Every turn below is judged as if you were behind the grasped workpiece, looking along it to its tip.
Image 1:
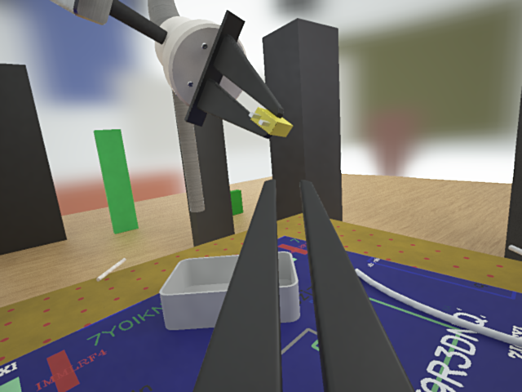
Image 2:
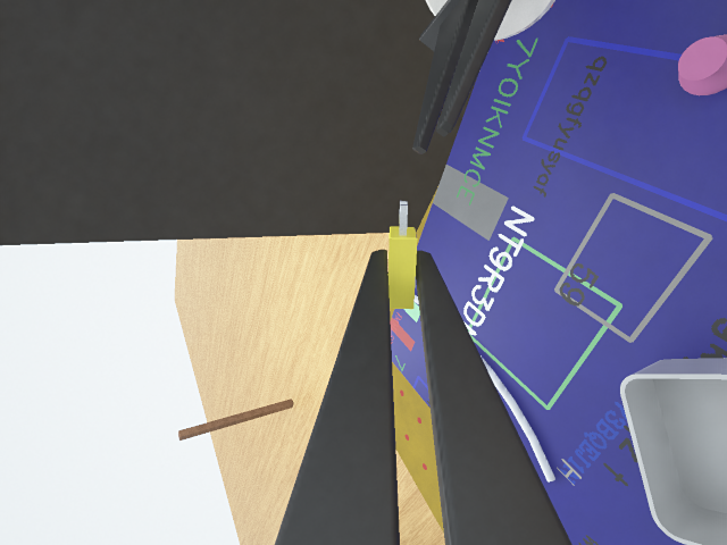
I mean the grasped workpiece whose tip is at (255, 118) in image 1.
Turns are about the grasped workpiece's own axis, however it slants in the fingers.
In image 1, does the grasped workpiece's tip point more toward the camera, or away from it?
toward
